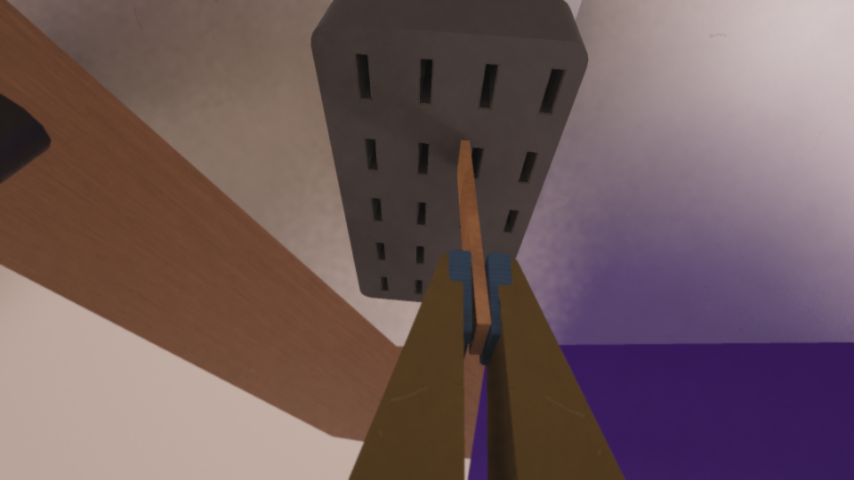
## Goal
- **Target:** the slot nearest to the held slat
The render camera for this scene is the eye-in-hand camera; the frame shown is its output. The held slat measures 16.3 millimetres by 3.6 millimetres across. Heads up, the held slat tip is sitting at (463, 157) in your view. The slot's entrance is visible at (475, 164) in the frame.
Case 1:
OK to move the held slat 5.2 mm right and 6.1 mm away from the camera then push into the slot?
No. Swing the held slat's tail end 4° left and 5° away from the camera, pivoting on its tip. Then make that move, and guide it straight in.
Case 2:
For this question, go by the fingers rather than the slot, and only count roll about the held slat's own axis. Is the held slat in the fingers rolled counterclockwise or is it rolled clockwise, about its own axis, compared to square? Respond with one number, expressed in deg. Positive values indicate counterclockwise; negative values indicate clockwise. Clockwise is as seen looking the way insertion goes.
0
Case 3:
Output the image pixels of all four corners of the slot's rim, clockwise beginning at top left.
(472, 148), (482, 148), (477, 179), (468, 178)
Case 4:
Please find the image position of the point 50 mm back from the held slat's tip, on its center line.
(470, 242)
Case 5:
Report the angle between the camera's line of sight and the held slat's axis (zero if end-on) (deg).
34°
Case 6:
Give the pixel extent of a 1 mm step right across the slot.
2.3
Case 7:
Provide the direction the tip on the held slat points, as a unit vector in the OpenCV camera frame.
[0.01, -0.72, 0.69]
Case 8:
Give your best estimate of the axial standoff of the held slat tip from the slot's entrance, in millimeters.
2.7 mm
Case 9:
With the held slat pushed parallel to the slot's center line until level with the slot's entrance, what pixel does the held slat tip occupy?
(463, 153)
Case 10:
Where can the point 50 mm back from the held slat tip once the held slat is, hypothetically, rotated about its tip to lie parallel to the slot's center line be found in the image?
(459, 251)
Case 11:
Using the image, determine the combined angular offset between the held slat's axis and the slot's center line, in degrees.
7°
